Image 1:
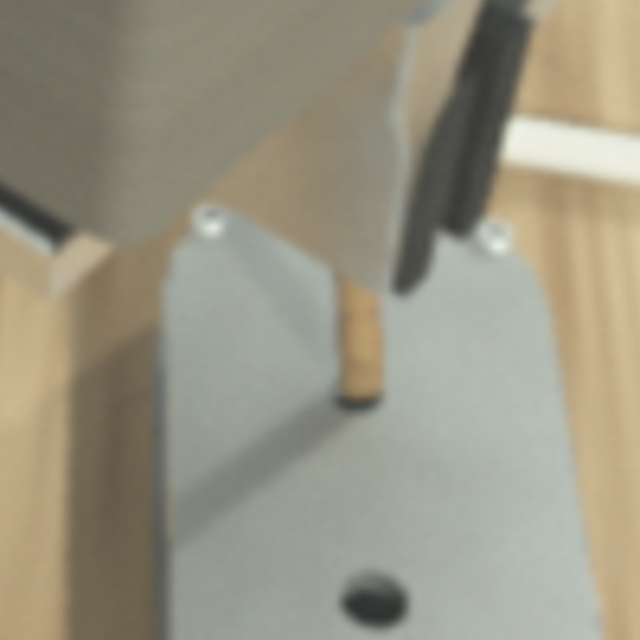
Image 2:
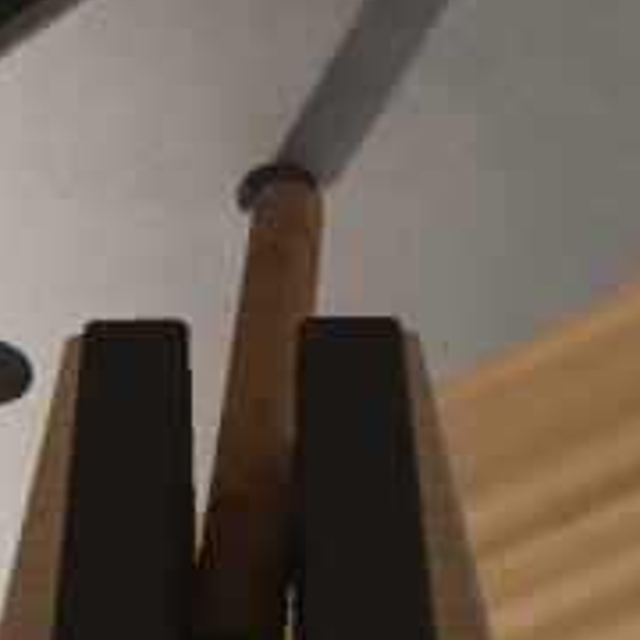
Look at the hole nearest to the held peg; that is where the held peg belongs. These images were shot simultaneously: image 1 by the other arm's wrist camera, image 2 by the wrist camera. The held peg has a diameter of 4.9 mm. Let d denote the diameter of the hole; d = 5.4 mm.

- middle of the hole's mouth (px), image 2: (279, 195)
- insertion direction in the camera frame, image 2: [-0.04, -0.57, 0.82]
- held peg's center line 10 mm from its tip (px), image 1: (359, 319)
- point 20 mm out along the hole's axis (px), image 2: (286, 417)
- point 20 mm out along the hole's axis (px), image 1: (382, 268)
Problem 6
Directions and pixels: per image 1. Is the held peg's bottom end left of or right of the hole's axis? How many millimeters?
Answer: 0 mm
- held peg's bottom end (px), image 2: (288, 210)
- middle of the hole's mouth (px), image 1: (356, 393)
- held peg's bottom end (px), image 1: (361, 381)
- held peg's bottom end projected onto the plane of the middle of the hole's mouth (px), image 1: (359, 390)
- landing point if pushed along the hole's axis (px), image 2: (288, 195)
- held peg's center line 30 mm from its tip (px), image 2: (249, 532)
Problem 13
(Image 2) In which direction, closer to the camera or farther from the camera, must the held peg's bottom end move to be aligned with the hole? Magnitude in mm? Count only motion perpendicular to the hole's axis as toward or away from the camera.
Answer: 0 mm
